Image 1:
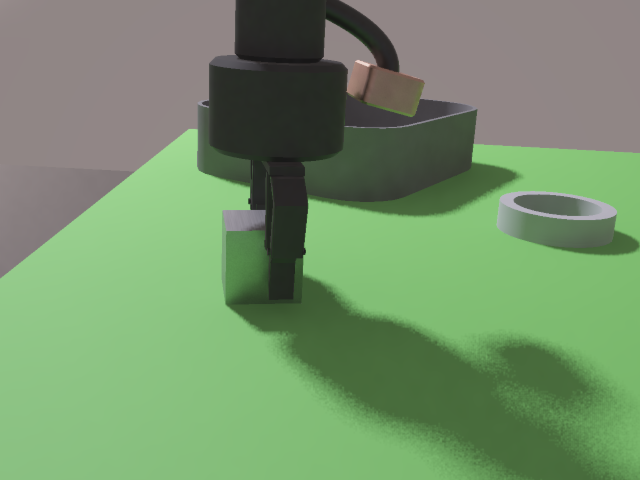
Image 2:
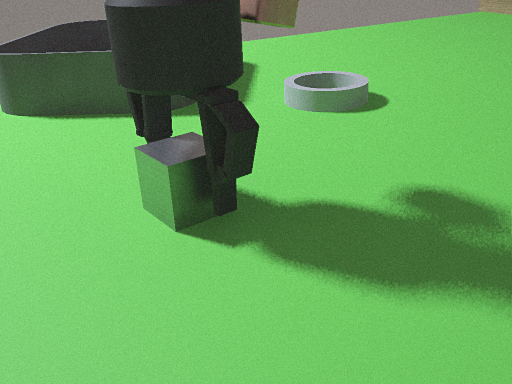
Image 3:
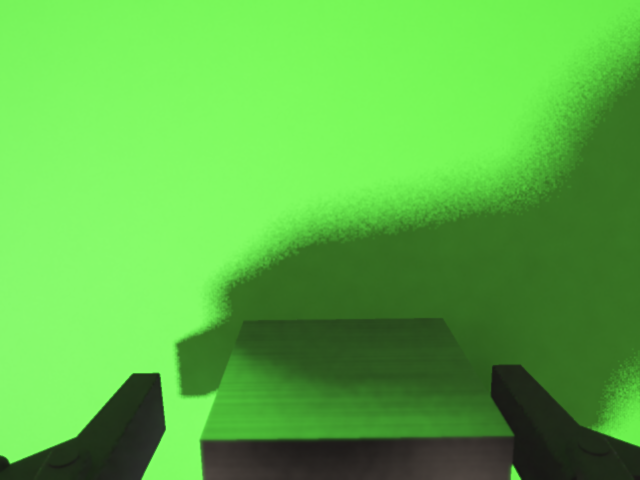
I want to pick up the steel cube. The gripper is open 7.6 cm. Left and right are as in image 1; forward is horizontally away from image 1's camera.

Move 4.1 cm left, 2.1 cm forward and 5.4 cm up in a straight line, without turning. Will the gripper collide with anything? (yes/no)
yes
